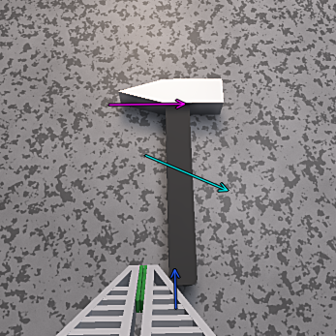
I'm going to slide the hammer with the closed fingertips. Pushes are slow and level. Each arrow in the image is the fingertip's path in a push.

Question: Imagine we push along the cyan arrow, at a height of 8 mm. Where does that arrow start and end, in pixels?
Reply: From [145, 155] to [227, 190]

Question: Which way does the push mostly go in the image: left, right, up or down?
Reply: right

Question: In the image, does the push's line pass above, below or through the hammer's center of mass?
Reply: Below it

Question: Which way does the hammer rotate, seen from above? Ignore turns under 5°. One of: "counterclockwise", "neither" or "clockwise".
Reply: counterclockwise
